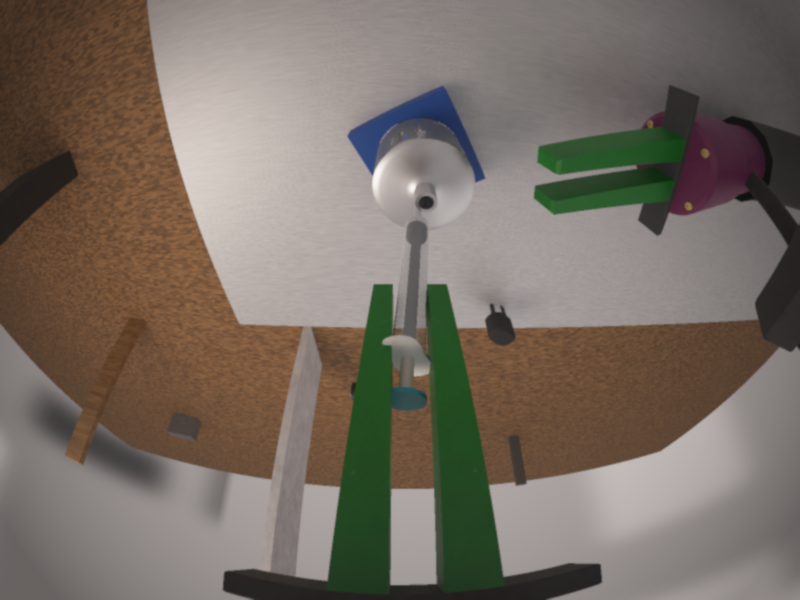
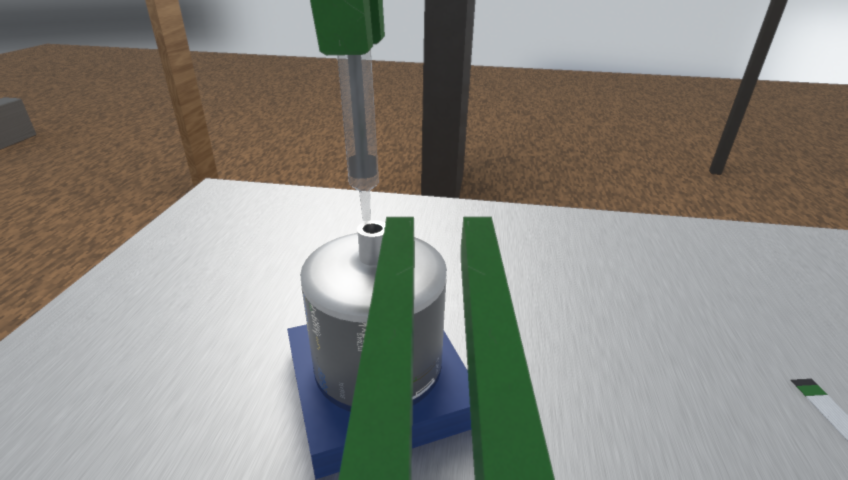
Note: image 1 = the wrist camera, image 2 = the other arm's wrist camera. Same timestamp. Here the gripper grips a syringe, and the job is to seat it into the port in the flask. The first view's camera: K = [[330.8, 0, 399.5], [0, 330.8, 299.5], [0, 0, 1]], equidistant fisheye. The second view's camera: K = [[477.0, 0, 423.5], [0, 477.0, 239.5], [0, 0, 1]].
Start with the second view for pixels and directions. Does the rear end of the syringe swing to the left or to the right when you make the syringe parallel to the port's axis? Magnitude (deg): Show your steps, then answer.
Leading end at (366, 219)
50 mm back along its center line: (356, 84)
If it were straight, that would be at (360, 87)
The difference has a component of 3.6 px to the left
At about 3.03 px/mm, that's 3.6 / 3.03 = 1.2 mm
Its rear end leans asin(1.2 / 50) = 1° that way, so its leading end points to the right
Answer: 1° right

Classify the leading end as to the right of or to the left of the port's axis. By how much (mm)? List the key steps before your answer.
Leading end at (366, 219), port at (372, 228)
Gap along the axis ≈ 1.1 mm
Pushed straight in, it lands at (366, 222)
Its miss has a component of 5.6 px to the left
Scale that way ≈ 2.64 px/mm
Offset = 5.6 / 2.64 = 2.1 mm
Answer: 2.1 mm left

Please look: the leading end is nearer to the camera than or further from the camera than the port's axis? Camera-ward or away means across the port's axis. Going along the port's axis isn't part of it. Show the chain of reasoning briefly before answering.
The second view: leading end at (366, 219), port at (372, 228)
The first view: leading end at (418, 209), port at (426, 202)
Let g be the gap along the axis, d the offset away from the second view's camera, and s the offset to the right in the second view
s ≈ -2.1 mm
In the second view it looks 3.3 mm out along the axis: 0.86 g + 0.51 d = 3.3
In the first view it looks -4.6 mm across the axis (right is positive): -1.0 d - 0.07 s = -4.6
Solving: g = 1.0 mm, d = 4.7 mm
Answer: further

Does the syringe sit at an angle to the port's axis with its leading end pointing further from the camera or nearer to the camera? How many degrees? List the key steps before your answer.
Leading end at (366, 219)
50 mm back along its center line: (356, 84)
If it were straight, that would be at (360, 87)
The difference has a component of 3.3 px further from the camera
At about 0.77 px/mm, that's 3.3 / 0.77 = 4.3 mm
Its rear end leans asin(4.3 / 50) = 5° that way, so its leading end points nearer to the camera
Answer: 5° nearer

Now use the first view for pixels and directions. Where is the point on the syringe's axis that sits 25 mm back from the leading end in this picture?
(416, 237)

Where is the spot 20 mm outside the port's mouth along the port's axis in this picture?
(429, 222)

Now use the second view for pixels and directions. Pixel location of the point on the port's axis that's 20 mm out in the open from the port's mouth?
(370, 179)

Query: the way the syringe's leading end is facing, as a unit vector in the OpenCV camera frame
[0.01, 0.89, 0.46]

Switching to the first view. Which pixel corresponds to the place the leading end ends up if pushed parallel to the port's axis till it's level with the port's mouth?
(418, 208)

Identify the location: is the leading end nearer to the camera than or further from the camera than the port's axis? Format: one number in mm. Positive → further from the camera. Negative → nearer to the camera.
2.6

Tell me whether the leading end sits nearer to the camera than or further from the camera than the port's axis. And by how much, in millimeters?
2.6 mm further
